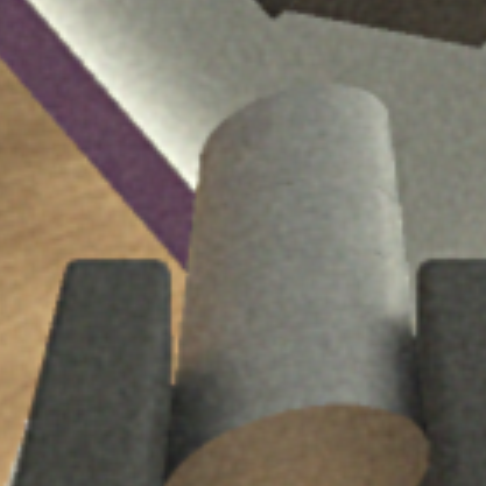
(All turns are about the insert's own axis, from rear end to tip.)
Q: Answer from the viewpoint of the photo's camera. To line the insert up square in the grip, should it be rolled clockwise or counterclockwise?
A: clockwise
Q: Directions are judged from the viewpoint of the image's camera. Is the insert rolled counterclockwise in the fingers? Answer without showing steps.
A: yes
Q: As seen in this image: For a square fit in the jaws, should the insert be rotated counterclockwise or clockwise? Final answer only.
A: clockwise
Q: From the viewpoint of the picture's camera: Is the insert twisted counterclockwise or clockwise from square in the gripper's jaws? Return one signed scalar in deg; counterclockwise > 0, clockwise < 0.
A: 19
